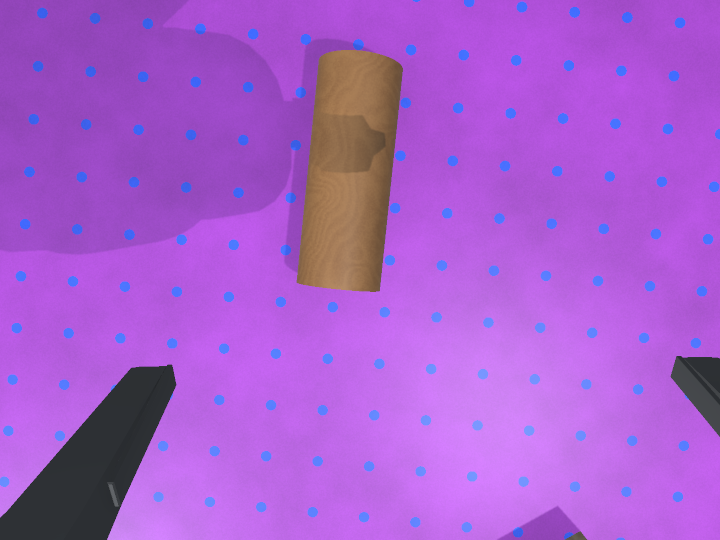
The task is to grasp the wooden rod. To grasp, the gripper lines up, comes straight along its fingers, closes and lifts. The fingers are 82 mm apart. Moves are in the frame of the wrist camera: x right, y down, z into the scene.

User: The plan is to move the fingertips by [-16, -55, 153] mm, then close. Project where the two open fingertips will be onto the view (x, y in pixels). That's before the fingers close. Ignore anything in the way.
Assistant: [255, 183] and [440, 180]

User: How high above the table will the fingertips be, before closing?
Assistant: 22 mm

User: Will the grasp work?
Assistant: Yes

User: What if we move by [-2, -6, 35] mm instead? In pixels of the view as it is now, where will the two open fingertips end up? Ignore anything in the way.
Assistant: [218, 318] and [578, 312]

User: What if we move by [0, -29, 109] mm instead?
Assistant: [275, 236] and [501, 232]
